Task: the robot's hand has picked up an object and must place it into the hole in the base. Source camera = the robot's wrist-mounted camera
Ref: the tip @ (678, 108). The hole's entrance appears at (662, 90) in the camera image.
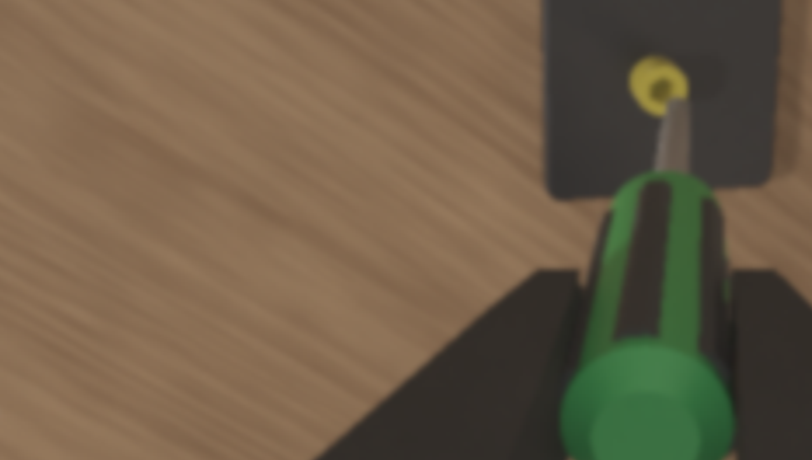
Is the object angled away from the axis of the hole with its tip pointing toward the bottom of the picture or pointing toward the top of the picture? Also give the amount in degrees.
Down, 7 degrees
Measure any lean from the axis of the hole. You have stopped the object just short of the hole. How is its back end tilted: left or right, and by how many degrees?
Left, 15°
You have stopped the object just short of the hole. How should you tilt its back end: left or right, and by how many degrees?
Right, 15°
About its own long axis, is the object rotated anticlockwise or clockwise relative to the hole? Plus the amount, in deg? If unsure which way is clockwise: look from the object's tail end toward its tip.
Unclear from this view: somewhere between 5 degrees clockwise and 30 degrees anticlockwise. I'd look again from closer, or from another side.
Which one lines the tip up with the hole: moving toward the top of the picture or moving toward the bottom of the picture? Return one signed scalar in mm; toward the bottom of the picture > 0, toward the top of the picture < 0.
0.6
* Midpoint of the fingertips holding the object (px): (656, 318)
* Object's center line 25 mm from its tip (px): (674, 140)
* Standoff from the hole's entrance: 12.6 mm
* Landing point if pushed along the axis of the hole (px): (662, 87)
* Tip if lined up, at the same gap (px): (678, 111)
